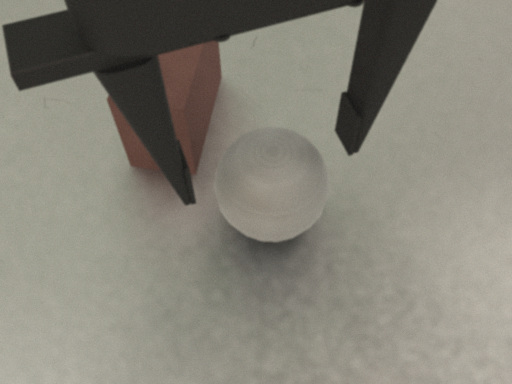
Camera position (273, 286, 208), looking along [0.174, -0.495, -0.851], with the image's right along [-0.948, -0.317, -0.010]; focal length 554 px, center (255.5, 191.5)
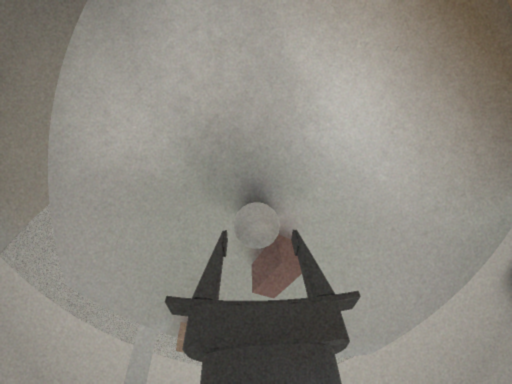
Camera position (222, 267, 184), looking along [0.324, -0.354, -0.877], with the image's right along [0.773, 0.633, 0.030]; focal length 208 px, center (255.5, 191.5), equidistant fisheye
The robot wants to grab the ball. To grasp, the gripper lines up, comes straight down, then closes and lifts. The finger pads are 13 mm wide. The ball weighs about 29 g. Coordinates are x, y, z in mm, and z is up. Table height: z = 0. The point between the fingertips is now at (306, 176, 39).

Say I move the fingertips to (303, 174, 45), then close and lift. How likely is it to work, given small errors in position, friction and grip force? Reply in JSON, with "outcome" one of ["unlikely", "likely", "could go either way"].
{"outcome": "unlikely"}
